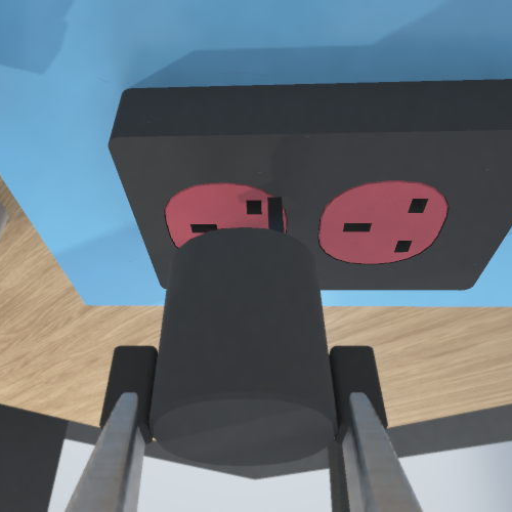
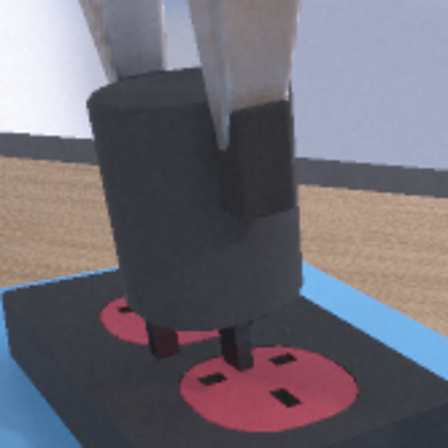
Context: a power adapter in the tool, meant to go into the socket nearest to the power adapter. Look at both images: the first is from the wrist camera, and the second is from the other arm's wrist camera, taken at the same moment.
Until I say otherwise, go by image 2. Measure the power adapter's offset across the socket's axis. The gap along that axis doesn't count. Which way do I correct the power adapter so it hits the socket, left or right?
right
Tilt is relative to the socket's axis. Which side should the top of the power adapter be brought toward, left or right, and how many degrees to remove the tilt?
Right, 7°
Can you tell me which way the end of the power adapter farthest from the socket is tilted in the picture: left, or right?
Left
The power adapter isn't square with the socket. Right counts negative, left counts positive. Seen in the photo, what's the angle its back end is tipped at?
7°
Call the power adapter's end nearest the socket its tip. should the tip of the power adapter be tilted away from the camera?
no
